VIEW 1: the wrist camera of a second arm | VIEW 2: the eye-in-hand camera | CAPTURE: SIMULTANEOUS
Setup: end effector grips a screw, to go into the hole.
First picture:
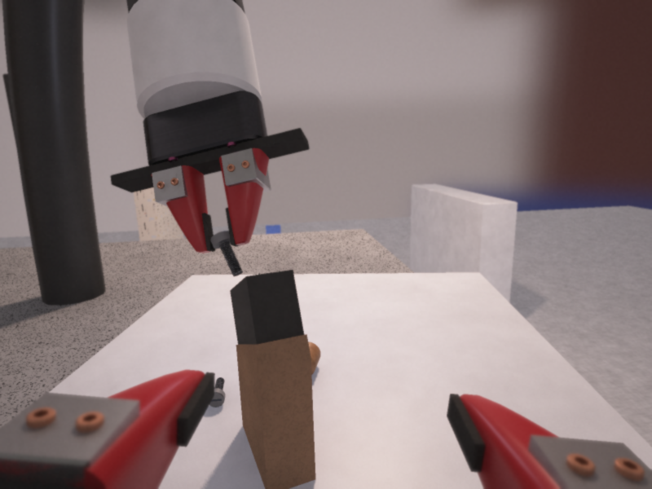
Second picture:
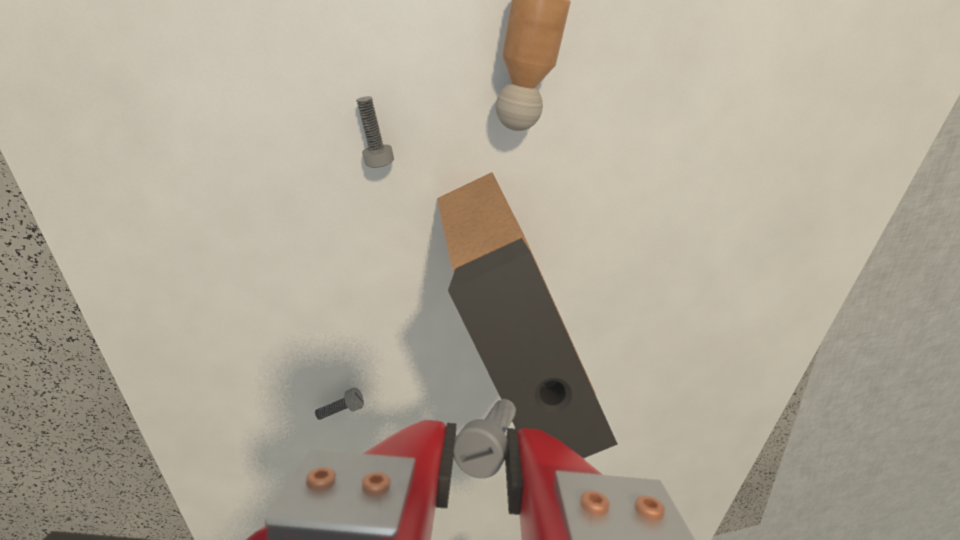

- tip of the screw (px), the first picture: (238,274)
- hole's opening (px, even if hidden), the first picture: (264,278)
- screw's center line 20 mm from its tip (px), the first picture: (223,241)
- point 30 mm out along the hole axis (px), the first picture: (255,224)
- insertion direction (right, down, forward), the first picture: [0.18, 0.97, -0.16]
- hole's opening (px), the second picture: (553,395)
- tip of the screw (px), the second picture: (505,409)
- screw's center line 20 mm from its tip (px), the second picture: (482,445)
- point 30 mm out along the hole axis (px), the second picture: (573,459)
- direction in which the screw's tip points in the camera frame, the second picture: [0.30, -0.12, 0.94]
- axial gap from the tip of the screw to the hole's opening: 4.7 mm
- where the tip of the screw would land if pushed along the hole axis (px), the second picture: (504,401)
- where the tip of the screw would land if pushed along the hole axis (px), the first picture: (239,282)

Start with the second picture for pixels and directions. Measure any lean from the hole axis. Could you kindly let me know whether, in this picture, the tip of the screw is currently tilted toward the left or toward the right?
The tip is tilted toward the right.

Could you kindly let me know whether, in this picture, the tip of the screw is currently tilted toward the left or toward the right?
The tip is tilted toward the right.

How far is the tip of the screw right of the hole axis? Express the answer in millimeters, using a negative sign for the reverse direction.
-13.2

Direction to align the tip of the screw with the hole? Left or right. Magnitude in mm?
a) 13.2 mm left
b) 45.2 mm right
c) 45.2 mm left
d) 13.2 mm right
d

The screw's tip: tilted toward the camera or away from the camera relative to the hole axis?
away

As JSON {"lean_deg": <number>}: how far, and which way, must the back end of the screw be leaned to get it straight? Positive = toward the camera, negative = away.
{"lean_deg": -6.4}
